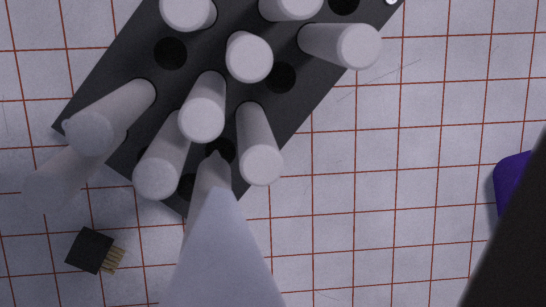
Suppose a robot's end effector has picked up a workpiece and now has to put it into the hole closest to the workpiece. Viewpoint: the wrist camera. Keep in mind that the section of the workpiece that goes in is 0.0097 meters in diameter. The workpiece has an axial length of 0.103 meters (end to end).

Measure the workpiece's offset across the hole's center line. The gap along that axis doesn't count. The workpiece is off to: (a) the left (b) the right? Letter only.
a

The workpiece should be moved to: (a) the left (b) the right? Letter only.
b

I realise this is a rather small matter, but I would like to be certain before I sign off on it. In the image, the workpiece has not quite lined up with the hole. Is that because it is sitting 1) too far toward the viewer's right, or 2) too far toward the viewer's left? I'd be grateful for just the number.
2
